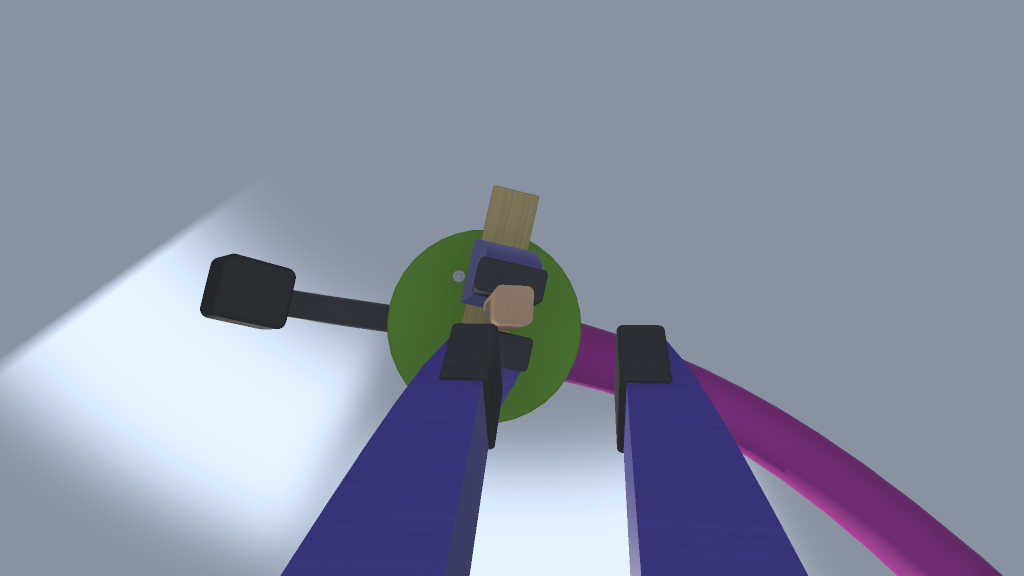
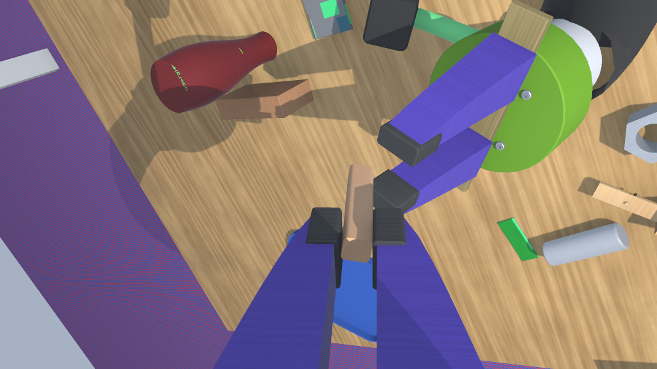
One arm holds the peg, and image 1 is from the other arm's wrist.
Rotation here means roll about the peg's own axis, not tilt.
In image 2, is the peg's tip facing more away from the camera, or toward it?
Away
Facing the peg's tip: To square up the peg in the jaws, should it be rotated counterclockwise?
No
